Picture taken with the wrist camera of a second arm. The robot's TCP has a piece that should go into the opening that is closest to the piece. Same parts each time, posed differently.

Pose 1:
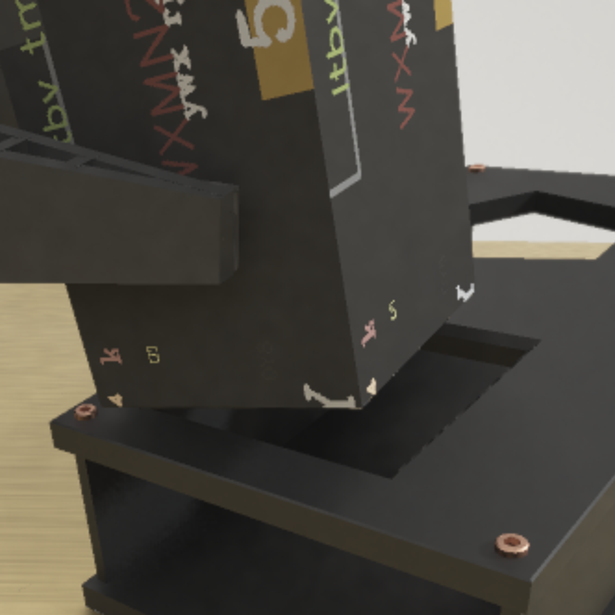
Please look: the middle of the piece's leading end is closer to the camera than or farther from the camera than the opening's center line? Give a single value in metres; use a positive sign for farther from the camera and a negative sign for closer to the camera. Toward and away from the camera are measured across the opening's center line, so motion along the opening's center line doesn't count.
-0.006

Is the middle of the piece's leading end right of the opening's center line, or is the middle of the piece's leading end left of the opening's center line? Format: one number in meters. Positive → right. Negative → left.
-0.008

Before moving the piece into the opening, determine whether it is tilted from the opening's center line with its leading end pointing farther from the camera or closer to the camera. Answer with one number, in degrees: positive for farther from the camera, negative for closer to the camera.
-6

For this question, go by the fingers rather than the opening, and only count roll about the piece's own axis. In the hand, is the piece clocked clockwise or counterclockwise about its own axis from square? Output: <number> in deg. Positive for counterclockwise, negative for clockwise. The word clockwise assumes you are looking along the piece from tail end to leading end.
0

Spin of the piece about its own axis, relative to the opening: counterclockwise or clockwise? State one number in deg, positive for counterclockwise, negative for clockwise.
7

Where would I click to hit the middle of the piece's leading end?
(289, 350)

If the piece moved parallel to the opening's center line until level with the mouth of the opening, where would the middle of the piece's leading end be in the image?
(290, 385)

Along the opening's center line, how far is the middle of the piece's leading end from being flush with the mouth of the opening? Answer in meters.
0.008 m

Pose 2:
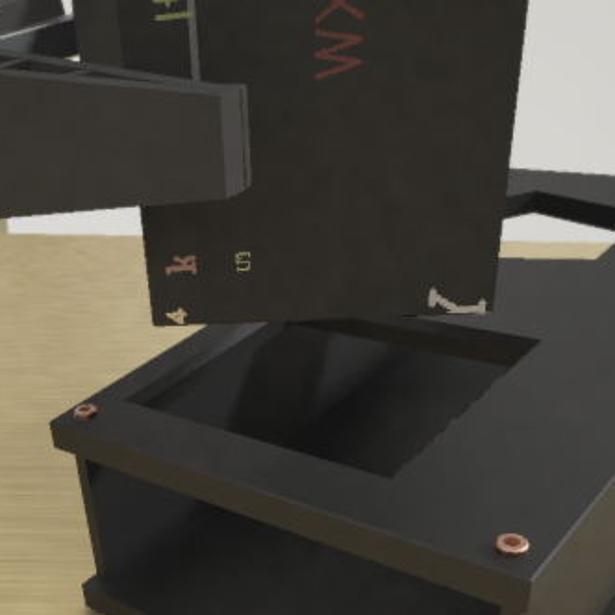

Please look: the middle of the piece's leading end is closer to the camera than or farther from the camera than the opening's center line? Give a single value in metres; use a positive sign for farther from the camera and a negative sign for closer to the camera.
-0.003

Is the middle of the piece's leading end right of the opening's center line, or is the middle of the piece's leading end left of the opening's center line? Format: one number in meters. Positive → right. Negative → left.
-0.002

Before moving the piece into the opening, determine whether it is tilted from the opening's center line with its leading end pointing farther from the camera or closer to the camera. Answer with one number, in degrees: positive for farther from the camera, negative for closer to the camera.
1

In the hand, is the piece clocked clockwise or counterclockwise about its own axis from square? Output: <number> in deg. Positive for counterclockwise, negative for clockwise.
31

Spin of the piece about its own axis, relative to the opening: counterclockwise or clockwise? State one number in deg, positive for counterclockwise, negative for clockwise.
31

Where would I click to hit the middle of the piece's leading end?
(320, 261)

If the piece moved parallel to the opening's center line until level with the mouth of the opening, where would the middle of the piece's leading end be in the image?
(321, 378)

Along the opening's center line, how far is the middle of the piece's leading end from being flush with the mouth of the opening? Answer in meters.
0.024 m

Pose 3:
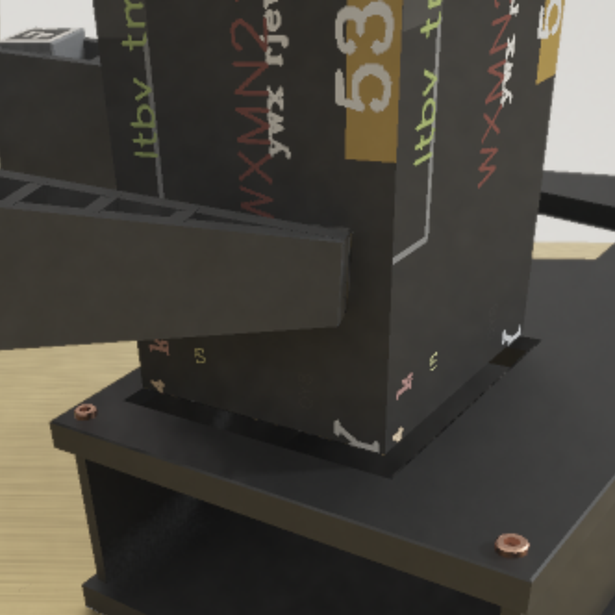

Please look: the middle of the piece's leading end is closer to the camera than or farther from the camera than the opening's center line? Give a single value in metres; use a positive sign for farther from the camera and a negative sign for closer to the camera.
0.000

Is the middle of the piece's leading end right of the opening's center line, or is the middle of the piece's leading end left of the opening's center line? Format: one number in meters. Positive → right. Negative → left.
0.000

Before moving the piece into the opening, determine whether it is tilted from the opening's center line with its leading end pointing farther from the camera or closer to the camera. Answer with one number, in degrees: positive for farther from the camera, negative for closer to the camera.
0

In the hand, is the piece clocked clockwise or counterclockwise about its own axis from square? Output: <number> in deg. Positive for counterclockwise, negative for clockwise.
-16

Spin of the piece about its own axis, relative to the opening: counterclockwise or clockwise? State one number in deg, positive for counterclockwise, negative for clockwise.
0

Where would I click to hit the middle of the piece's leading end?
(331, 362)

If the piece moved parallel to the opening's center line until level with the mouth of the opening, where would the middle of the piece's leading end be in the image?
(331, 370)

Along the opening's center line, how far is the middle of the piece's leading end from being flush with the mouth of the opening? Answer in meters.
0.002 m

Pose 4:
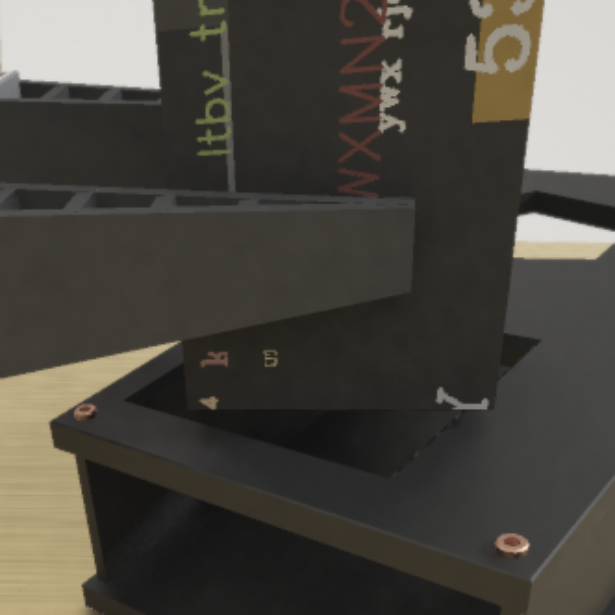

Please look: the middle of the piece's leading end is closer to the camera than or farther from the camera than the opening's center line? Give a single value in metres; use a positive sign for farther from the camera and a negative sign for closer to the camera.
0.004

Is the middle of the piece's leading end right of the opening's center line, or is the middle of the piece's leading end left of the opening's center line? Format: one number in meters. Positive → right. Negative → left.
0.002

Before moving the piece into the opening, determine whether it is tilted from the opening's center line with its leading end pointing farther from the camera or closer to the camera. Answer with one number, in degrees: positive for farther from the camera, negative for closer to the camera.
-1

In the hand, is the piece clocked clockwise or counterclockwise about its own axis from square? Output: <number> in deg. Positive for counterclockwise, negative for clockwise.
0

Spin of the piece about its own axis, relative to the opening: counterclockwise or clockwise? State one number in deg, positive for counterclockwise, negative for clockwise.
29

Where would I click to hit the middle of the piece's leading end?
(341, 350)

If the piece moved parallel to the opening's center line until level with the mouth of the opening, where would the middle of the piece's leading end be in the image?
(341, 361)

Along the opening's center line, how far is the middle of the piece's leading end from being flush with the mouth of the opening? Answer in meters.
0.003 m

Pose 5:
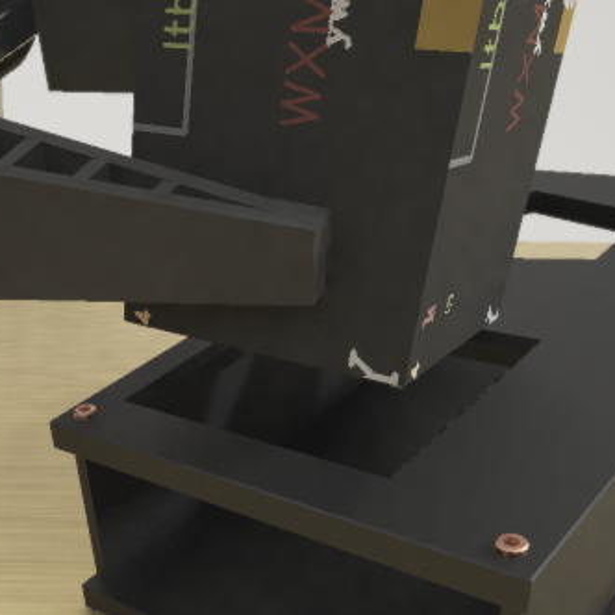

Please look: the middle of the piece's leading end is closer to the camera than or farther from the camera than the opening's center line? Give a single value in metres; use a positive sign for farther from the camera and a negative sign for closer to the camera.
-0.002

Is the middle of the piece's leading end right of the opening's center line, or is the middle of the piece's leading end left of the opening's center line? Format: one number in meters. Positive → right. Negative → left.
-0.003

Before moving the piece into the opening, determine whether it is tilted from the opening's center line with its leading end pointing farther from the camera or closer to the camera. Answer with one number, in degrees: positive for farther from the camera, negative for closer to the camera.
-8

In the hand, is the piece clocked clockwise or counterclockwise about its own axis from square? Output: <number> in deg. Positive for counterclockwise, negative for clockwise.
-1

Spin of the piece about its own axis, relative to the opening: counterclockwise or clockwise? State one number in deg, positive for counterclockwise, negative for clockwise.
7

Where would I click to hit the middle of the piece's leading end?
(317, 320)

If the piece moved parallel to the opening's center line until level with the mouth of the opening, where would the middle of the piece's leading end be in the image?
(318, 376)

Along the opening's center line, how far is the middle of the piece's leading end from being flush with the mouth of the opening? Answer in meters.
0.012 m

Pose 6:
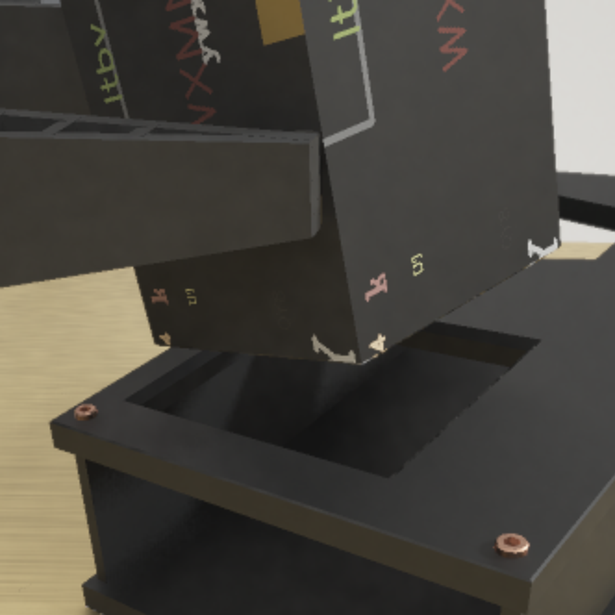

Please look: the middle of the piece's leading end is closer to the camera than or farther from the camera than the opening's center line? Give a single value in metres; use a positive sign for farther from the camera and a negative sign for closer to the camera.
-0.001

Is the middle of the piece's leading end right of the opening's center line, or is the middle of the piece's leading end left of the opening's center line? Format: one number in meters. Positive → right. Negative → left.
0.003

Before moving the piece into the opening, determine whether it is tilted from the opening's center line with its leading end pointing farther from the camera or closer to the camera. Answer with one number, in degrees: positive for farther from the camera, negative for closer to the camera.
-6

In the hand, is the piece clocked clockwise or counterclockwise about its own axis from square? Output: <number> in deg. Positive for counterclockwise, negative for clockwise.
-25

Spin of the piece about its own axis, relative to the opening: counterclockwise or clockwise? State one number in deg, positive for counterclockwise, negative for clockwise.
-10

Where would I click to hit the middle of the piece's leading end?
(346, 300)

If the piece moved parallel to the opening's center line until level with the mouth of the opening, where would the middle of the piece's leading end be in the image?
(346, 372)

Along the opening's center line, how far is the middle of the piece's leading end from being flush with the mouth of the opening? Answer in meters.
0.015 m

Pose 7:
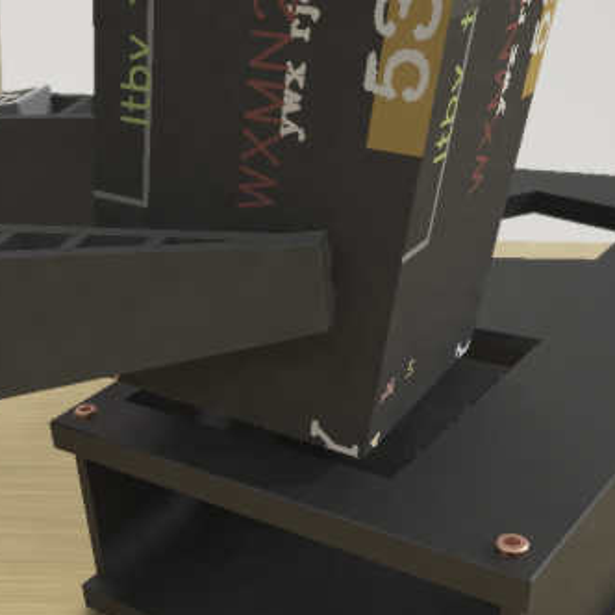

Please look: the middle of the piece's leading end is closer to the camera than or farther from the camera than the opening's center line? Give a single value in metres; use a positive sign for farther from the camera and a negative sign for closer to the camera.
-0.006

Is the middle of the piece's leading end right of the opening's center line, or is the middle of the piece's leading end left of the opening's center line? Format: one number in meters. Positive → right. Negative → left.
-0.009

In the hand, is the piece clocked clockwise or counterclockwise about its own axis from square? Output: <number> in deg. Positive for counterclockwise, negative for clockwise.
-11

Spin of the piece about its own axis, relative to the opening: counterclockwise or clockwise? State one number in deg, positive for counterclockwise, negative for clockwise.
7

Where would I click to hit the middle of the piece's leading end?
(288, 361)

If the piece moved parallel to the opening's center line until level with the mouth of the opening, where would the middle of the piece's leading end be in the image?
(288, 385)

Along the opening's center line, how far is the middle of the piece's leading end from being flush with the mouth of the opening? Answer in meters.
0.005 m
